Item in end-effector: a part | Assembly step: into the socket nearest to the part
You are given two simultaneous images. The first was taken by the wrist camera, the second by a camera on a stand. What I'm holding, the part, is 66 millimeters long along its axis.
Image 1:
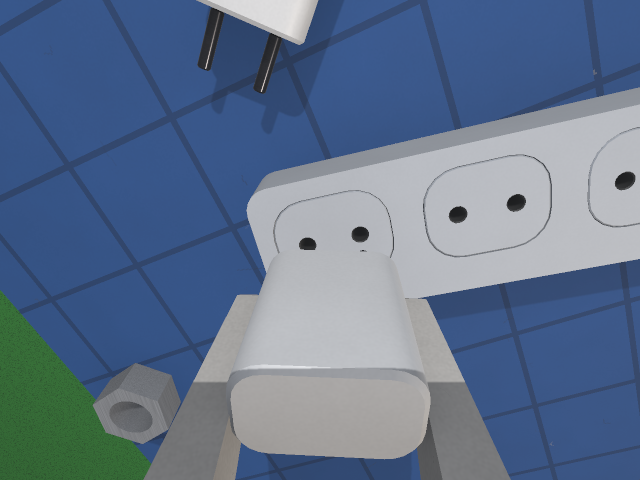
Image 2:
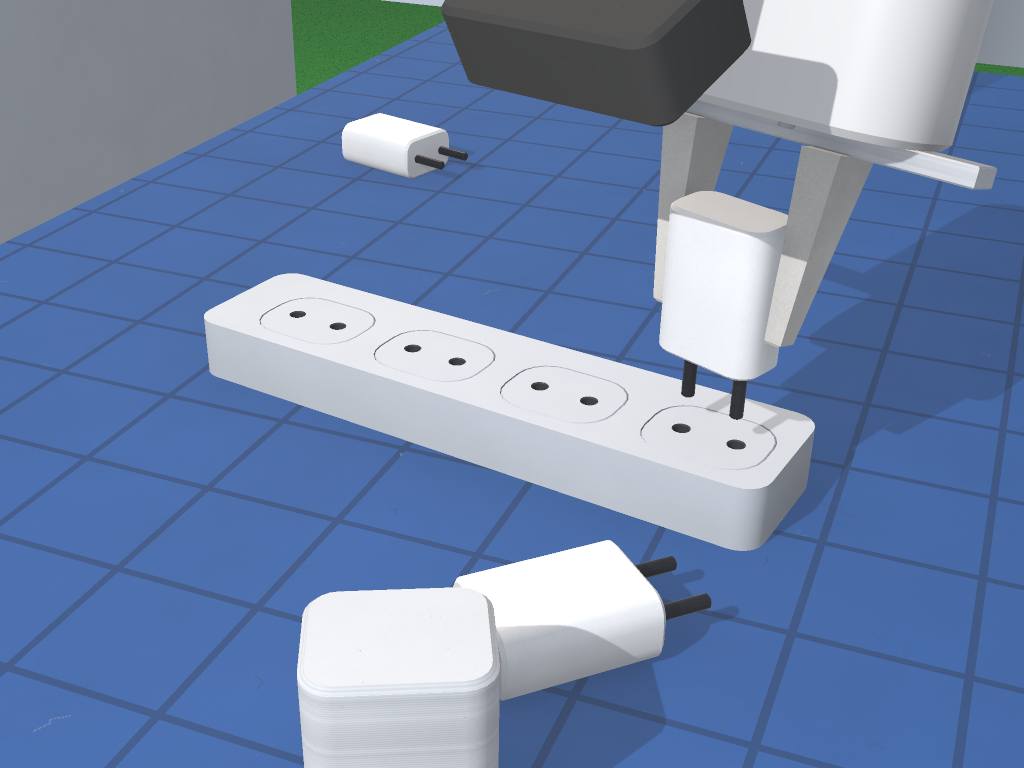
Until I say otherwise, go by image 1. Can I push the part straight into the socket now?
Not yet. Turn the part 14° counterclockwise, as seen from its rear end. Then guide it straight in.
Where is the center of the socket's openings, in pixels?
(333,240)
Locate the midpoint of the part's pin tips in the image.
(333,254)
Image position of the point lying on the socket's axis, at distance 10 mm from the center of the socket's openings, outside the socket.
(333,252)
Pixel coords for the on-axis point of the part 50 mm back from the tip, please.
(329,359)
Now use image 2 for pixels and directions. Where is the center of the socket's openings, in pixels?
(708,436)
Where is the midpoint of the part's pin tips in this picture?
(711,405)
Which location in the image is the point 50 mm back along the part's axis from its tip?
(727,259)
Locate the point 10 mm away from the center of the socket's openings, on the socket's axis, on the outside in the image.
(711,409)
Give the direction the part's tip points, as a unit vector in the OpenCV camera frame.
[-0.02, 0.87, 0.48]
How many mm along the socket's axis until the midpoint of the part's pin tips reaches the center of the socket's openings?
10.9 mm
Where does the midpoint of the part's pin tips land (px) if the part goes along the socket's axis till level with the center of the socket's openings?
(708,435)
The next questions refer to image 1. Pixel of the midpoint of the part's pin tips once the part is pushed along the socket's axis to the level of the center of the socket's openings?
(334,240)
